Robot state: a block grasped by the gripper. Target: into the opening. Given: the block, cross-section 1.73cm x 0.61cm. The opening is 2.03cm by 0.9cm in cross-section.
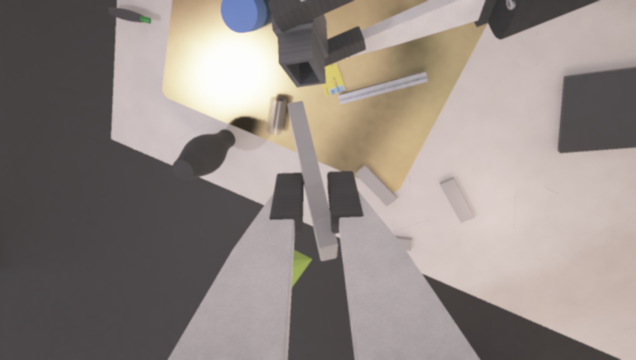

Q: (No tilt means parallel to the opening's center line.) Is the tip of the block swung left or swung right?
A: It's swung left.
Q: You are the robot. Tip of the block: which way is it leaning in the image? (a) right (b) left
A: b
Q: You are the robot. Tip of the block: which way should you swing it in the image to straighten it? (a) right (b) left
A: a
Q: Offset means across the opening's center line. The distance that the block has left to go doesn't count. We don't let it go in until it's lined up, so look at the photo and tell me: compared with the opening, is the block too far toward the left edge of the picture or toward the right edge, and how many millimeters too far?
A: Toward the left edge, 3.7 mm
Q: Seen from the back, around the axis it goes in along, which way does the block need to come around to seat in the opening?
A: Counterclockwise
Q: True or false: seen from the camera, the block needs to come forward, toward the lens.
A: True
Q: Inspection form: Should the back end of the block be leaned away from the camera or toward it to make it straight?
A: The back end should be leaned 17° away from the camera.
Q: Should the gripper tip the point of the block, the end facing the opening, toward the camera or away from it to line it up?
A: Toward the camera
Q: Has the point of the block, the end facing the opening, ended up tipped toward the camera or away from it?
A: Away from it
